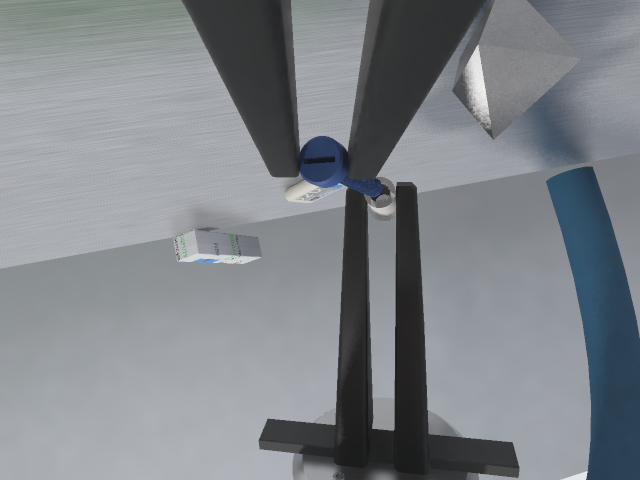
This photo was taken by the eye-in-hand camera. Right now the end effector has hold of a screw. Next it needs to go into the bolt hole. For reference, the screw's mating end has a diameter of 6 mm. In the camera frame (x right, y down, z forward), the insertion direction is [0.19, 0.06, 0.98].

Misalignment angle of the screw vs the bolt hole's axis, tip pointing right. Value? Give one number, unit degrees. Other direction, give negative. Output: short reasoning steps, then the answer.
Tip at (373, 187)
30 mm back along its center line: (337, 169)
If it were straight, that would be at (363, 166)
The difference has a component of 26.6 px left
At about 4.0 px/mm, that's 26.6 / 4.0 = 6.6 mm
Its tail end leans asin(6.6 / 30) = 13° that way, so its tip points right
Answer: 13
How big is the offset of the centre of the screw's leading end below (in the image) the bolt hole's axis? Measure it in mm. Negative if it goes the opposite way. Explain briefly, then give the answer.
Tip at (373, 187), bolt hole at (379, 192)
Gap along the axis ≈ 10.7 mm
Pushed straight in, it lands at (376, 193)
Its miss has a component of 0.7 px down in the image
Scale that way ≈ 2.98 px/mm
Offset = 0.7 / 2.98 = 0.2 mm
Answer: 0.2
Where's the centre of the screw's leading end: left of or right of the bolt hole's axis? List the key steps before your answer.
Tip at (373, 187), bolt hole at (379, 192)
Gap along the axis ≈ 10.7 mm
Pushed straight in, it lands at (376, 193)
Its miss has a component of 3.6 px left
Scale that way ≈ 3.02 px/mm
Offset = 3.6 / 3.02 = 1.2 mm
Answer: Left
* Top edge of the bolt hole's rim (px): (379, 182)
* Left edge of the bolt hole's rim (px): (369, 192)
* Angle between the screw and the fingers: 27°
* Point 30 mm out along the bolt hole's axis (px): (372, 174)
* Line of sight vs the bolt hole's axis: 10°
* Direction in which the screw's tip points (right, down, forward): [0.41, 0.05, 0.91]
